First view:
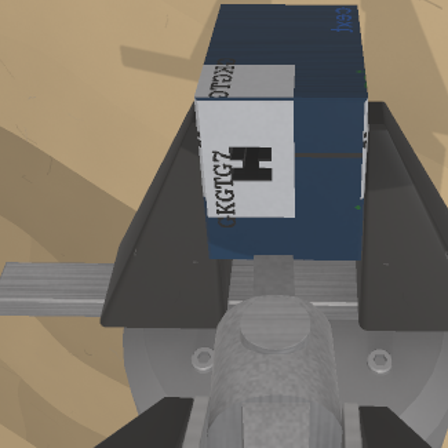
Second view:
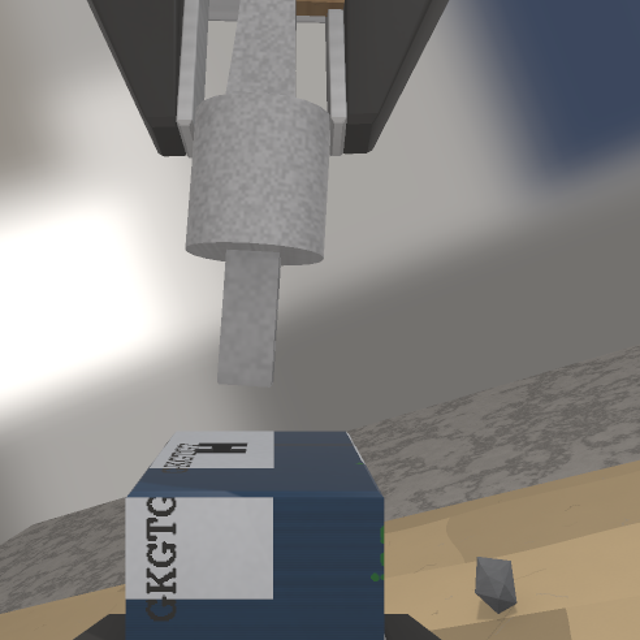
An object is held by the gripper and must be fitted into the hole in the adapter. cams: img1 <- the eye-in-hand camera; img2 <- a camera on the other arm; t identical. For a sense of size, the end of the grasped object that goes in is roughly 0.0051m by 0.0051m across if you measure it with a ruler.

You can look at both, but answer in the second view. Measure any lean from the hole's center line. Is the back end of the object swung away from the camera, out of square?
Yes
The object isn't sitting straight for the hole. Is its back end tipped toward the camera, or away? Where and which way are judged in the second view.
Away
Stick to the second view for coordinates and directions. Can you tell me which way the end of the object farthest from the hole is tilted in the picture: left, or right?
Right
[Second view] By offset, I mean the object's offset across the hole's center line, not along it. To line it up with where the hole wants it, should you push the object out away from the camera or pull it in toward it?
Push out
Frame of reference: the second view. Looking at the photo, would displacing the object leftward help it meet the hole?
Yes
